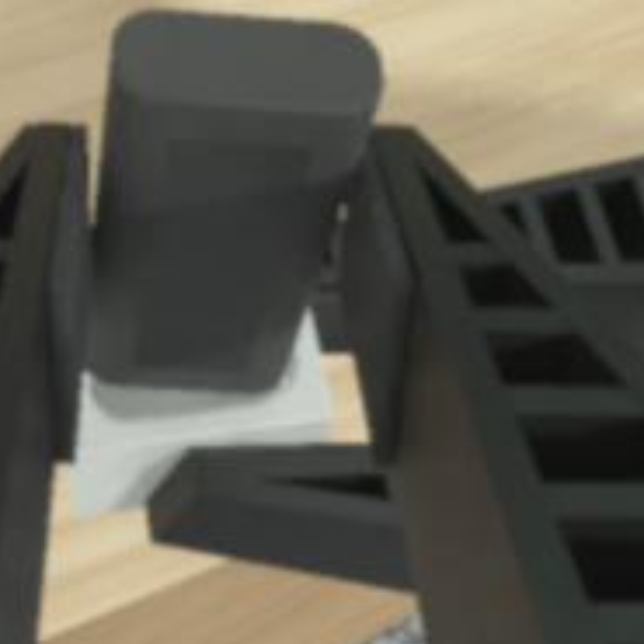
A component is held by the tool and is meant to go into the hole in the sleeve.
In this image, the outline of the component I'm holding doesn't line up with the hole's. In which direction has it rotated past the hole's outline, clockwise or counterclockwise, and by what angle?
Clockwise, 9°.

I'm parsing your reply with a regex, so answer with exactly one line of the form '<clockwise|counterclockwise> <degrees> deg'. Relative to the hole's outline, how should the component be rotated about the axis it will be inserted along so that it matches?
counterclockwise 9 deg

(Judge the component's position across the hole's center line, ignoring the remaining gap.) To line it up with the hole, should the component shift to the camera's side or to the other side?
the other side

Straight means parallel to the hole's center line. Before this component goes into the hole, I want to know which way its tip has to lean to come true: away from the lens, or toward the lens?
Away from the lens

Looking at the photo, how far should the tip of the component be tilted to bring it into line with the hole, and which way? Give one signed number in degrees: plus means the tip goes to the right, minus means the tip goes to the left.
6°

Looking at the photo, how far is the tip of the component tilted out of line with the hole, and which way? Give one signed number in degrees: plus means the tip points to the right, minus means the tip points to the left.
-6°

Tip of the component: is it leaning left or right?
Left.
